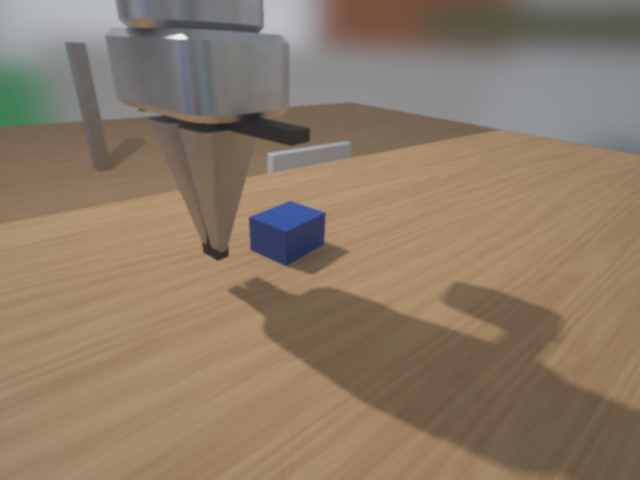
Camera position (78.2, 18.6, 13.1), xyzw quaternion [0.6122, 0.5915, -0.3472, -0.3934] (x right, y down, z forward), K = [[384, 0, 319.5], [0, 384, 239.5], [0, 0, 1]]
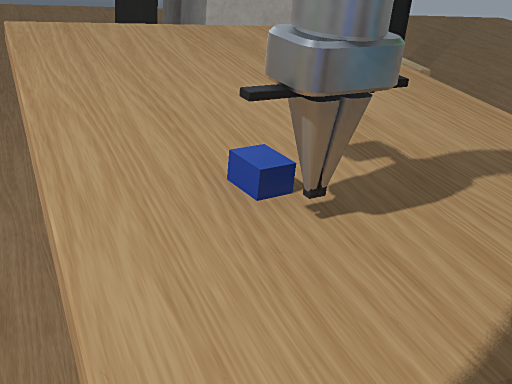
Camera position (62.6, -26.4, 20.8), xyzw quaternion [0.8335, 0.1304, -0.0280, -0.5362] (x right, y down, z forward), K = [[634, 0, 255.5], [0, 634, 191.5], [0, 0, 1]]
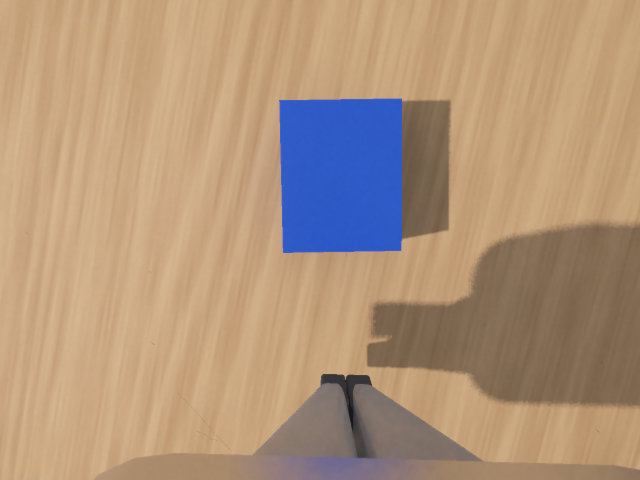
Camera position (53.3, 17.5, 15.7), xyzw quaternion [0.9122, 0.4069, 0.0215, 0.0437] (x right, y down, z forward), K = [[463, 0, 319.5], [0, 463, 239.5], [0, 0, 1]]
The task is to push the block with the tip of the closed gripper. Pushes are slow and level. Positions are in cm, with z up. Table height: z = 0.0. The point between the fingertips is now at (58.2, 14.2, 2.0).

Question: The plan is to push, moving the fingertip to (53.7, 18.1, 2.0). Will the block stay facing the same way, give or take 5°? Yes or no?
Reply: Yes
